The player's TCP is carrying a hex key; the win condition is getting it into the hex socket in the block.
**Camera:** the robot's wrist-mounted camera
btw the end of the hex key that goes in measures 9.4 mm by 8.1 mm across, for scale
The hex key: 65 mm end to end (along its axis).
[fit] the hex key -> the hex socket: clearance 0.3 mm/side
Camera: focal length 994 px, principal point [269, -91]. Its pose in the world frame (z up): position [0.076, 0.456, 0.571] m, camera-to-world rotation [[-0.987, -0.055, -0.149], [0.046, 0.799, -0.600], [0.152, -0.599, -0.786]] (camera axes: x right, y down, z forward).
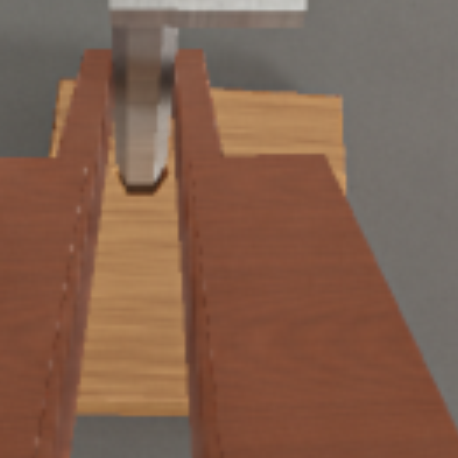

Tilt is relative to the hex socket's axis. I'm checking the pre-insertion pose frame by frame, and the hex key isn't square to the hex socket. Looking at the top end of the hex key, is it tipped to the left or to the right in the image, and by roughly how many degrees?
To the left, about 2.0°
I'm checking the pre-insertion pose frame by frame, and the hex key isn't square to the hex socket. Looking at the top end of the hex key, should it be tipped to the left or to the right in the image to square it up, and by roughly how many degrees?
To the right, about 2.0°
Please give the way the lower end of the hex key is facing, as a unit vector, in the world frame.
[-0.04, -0.02, -1.00]
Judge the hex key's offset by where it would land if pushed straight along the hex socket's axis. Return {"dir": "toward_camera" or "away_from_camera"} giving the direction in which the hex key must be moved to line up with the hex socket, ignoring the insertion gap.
{"dir": "away_from_camera"}
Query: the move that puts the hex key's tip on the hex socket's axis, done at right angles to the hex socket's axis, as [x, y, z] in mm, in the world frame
[-0.7, -4.2, 0.0]
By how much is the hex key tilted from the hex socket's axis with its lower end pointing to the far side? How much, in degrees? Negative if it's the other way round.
1.1
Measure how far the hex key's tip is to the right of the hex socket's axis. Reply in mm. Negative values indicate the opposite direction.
-0.3
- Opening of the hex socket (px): [141, 171]
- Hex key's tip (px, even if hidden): [140, 163]
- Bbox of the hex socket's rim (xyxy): [117, 150, 165, 193]
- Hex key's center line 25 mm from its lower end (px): [142, 105]
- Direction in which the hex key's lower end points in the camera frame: [-0.12, 0.59, 0.80]
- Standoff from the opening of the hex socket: 13.9 mm
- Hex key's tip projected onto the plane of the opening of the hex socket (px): [137, 192]
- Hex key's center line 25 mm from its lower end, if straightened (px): [148, 103]
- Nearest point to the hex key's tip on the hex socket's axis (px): [145, 142]
